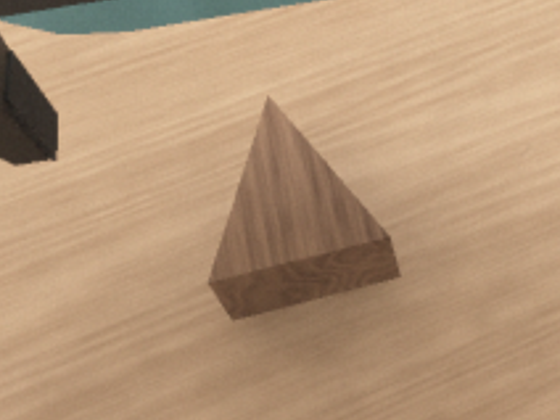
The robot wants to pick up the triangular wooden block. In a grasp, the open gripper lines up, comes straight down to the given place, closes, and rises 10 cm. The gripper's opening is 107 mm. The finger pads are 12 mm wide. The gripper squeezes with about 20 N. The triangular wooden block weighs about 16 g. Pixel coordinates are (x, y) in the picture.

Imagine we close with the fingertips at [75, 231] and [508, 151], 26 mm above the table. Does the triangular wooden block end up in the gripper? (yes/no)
no
